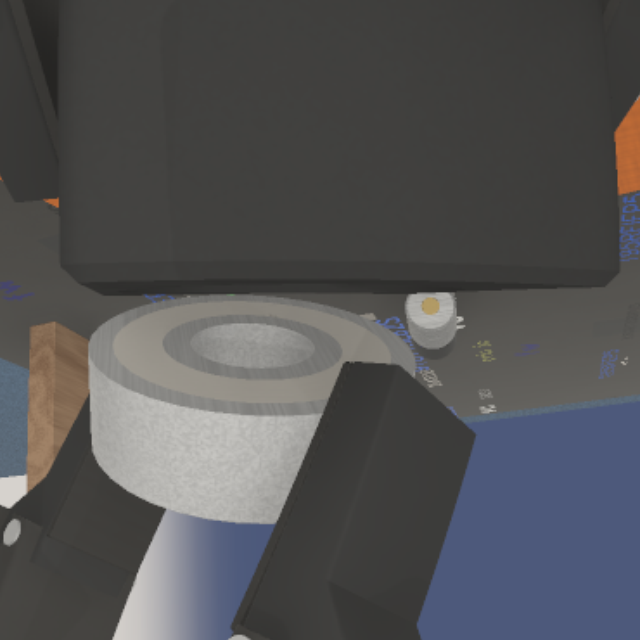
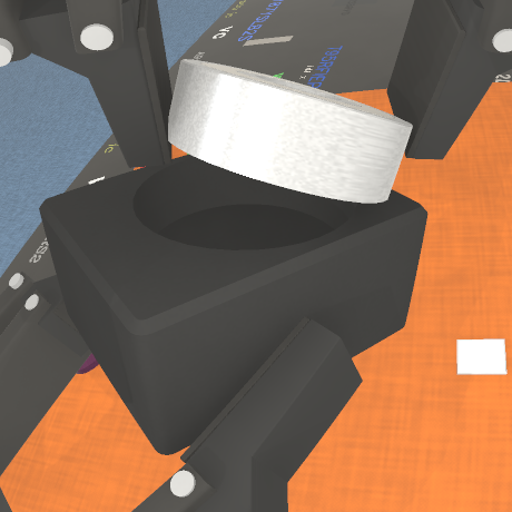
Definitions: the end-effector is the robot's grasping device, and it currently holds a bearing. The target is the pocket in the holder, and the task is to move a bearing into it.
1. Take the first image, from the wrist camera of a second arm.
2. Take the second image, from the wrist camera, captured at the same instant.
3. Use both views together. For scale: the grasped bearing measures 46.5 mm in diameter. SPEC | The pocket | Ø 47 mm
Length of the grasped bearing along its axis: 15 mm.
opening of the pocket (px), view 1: [291, 289]
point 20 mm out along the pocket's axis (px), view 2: [241, 99]
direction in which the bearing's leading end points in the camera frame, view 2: [-0.23, 0.84, 0.50]
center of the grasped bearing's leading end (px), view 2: [278, 158]
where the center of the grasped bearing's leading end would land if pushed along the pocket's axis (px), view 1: [251, 290]
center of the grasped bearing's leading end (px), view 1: [252, 344]
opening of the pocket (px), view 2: [244, 190]

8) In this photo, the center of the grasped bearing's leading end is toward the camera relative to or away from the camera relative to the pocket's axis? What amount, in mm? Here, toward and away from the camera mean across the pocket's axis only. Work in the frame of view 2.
0.6 mm toward
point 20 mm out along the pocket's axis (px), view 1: [292, 435]
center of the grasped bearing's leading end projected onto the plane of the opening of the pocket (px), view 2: [278, 192]
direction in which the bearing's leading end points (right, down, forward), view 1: [0.01, -0.89, -0.45]
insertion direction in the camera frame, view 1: [-0.02, -0.99, -0.15]
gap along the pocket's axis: 7.6 mm
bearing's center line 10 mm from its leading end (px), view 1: [249, 407]

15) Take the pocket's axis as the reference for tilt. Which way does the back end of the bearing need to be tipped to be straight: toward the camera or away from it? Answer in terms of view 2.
The back end needs to be tipped toward the camera.

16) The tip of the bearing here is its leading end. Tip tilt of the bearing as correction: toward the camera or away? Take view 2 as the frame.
As correction, the tip should be tilted 11° away from the camera.
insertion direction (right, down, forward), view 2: [0.06, 0.77, 0.64]
